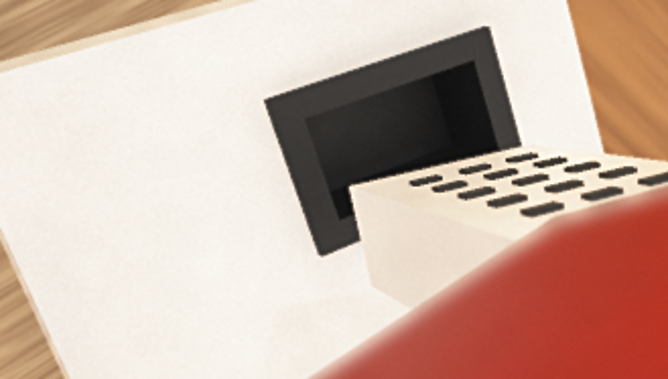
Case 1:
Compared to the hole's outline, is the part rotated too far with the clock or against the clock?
with

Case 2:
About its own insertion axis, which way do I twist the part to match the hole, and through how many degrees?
Counterclockwise, through 7.3 degrees.

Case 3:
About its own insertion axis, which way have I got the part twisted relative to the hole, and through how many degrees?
Clockwise, through 7.3 degrees.

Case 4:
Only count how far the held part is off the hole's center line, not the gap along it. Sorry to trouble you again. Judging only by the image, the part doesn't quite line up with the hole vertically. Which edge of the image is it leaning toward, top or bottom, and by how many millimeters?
Bottom, 12.2 mm

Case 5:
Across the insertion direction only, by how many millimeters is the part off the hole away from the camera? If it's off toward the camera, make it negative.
-1.2 mm

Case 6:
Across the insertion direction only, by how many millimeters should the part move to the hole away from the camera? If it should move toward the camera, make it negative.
+1.2 mm

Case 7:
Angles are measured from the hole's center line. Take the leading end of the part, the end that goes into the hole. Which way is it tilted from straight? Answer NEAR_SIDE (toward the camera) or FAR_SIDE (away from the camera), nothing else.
FAR_SIDE

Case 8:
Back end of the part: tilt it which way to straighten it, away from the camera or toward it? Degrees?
Away from the camera, 7.1°

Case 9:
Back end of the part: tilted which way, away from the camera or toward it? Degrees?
Toward the camera, 7.1°
